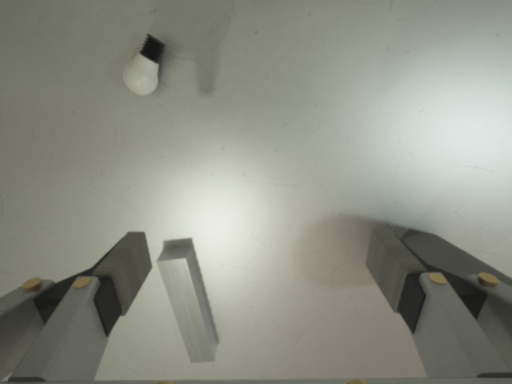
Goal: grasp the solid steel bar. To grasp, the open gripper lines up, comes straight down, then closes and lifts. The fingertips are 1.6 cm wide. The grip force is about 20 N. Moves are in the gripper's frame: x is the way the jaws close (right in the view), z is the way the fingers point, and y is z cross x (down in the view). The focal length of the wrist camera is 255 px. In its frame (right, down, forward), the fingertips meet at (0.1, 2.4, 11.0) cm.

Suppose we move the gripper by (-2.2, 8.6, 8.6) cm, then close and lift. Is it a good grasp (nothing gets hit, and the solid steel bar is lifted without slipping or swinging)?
No
